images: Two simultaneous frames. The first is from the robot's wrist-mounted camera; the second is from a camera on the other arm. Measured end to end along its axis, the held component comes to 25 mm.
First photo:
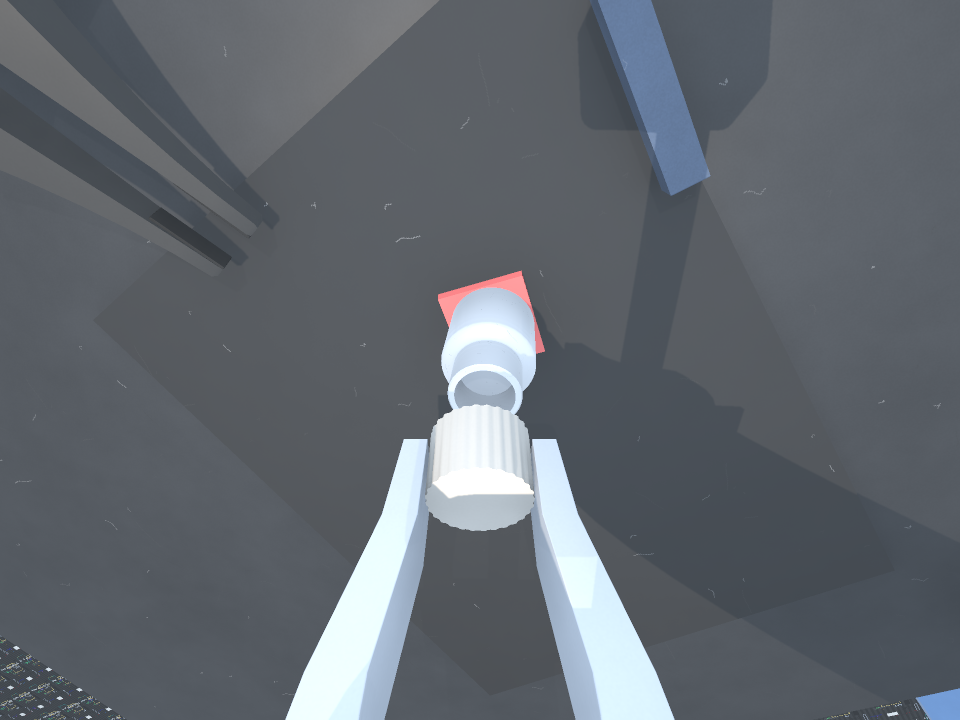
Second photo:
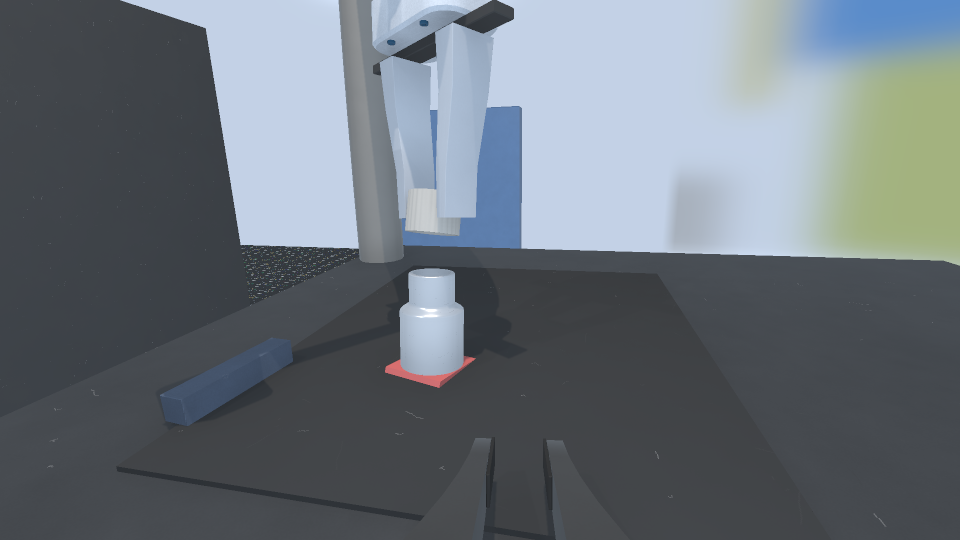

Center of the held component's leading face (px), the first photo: (479,438)
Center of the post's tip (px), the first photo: (484,396)
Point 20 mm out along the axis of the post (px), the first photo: (481,429)
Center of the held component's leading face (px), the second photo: (432,233)
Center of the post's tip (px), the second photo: (431,272)
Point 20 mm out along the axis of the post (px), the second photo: (431,241)
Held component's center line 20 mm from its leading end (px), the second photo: (435,201)
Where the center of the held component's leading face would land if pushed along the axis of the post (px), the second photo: (432,272)
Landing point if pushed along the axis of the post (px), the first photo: (484,397)
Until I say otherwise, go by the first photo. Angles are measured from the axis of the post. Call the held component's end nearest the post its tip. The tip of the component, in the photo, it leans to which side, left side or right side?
left
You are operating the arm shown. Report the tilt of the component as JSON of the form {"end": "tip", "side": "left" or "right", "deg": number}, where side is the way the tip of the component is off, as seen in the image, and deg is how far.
{"end": "tip", "side": "left", "deg": 5}
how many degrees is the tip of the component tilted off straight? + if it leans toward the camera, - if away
+9°
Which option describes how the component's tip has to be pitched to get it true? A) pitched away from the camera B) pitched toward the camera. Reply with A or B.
A
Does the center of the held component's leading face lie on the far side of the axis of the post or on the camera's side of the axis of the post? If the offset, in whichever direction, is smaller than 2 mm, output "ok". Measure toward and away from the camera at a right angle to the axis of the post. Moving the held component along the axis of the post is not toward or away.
ok
